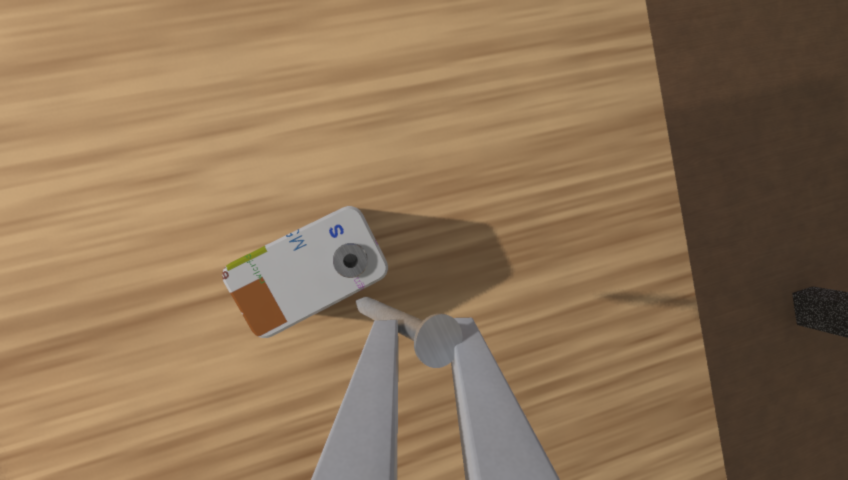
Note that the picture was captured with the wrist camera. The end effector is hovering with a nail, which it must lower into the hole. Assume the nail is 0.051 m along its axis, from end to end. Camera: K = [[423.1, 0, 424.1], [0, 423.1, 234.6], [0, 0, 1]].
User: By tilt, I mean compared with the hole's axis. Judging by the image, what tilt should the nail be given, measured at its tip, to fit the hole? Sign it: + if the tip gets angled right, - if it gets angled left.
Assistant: 18°
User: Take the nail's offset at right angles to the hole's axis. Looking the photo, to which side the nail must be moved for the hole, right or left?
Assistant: Left
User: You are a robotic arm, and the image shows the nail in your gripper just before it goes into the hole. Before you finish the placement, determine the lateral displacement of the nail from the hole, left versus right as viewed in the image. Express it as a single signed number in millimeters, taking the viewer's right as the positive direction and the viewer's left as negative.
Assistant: +2 mm
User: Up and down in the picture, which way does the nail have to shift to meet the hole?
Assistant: Up
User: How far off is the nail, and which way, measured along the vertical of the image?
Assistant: 9 mm toward the bottom
